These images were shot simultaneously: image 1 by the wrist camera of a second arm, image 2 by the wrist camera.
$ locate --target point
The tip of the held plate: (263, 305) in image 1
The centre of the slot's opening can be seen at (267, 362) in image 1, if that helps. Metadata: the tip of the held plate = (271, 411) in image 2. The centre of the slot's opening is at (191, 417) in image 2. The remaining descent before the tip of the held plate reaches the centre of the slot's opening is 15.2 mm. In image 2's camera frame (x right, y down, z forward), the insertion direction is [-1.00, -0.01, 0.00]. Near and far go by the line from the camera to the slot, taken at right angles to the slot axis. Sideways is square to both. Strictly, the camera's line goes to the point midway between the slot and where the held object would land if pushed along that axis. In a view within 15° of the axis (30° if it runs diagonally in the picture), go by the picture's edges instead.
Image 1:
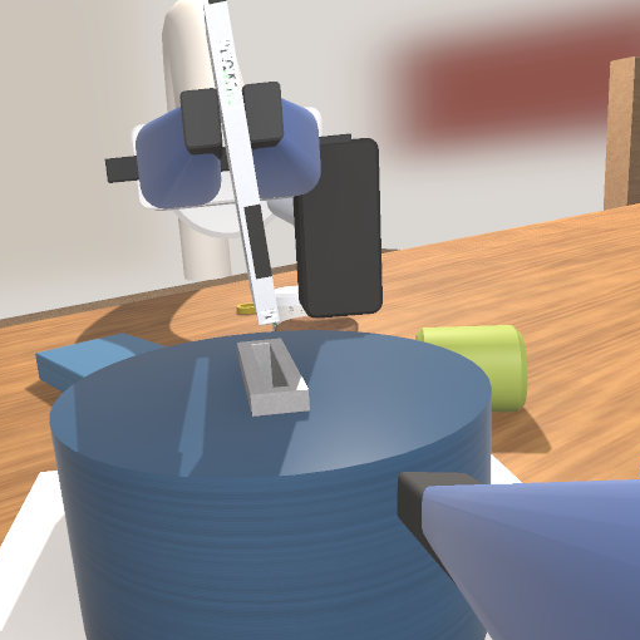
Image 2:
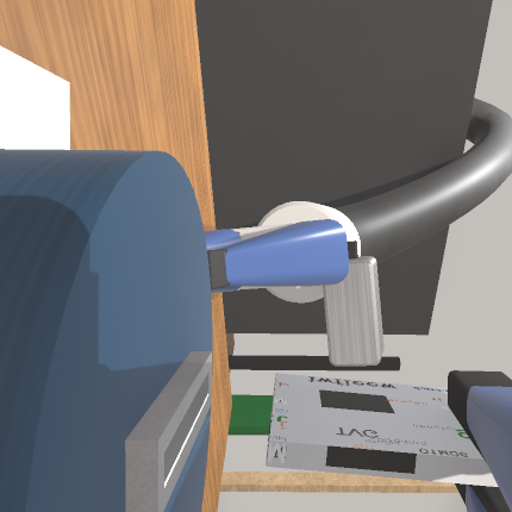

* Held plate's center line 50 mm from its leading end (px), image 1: (225, 82)
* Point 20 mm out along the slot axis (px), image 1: (261, 282)
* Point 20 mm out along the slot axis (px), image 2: (295, 418)
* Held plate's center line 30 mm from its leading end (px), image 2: (420, 424)
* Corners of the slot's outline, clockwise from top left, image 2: (209, 371), (209, 393), (165, 485), (164, 453)
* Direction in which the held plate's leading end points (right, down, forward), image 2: [-1.00, -0.10, -0.02]
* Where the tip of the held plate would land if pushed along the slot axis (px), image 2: (195, 410)
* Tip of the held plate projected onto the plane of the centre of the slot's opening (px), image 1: (268, 367)
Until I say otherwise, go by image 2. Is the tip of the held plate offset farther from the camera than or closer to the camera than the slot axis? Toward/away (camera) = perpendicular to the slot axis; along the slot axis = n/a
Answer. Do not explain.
Farther
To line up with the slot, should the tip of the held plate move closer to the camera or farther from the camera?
Closer
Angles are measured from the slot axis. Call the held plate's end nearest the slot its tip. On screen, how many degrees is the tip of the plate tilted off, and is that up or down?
4°, up
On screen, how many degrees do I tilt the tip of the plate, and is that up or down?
4°, down
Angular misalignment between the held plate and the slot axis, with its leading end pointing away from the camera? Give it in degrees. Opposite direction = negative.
-2
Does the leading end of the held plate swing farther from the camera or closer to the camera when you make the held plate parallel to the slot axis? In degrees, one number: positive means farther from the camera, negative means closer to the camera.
2
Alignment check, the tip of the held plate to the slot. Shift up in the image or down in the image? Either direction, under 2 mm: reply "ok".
ok
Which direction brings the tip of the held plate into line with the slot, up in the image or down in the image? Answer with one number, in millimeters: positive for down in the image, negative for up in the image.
1.3
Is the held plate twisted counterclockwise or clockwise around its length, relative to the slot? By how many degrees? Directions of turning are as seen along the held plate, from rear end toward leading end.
Clockwise, 2°
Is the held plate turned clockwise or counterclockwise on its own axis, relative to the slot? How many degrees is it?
Clockwise, 2°
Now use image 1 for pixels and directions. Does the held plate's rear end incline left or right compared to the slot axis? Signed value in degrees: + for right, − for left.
-5
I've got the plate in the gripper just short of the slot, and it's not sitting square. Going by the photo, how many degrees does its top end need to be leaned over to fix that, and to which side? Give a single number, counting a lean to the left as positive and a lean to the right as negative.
-5°
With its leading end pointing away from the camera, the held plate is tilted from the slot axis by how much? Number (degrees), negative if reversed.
1
